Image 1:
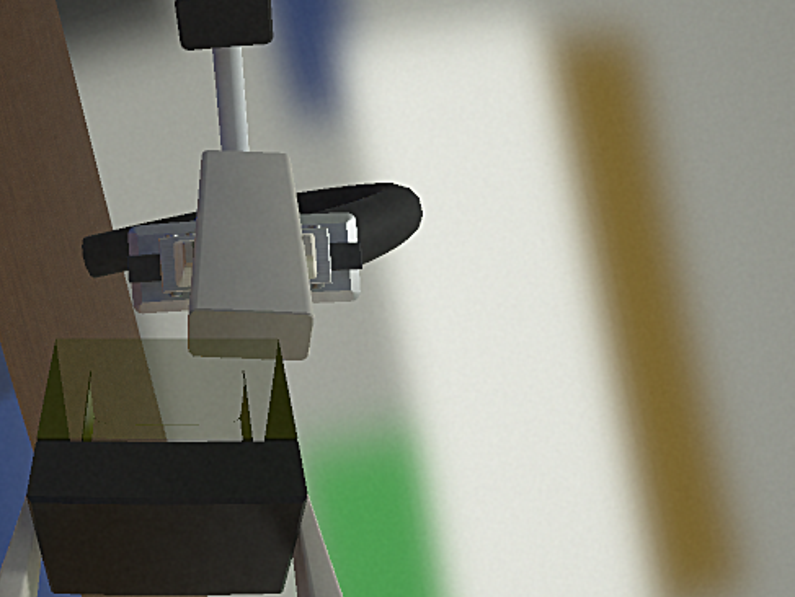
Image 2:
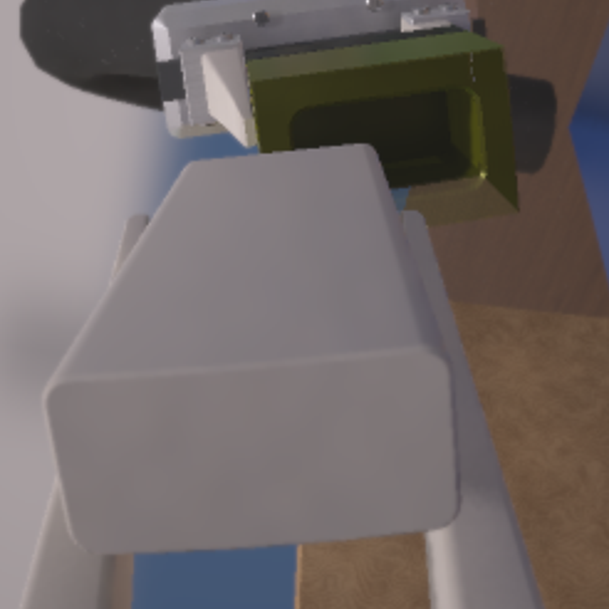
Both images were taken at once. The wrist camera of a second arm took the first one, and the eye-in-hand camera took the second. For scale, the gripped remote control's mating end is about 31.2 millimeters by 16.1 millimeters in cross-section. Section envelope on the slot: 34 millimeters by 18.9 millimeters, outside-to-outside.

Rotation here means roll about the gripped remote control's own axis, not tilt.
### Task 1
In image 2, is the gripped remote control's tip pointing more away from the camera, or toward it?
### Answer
Away

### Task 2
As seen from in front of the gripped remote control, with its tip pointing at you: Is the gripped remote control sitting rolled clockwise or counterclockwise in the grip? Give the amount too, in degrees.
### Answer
Clockwise, 5.5 degrees
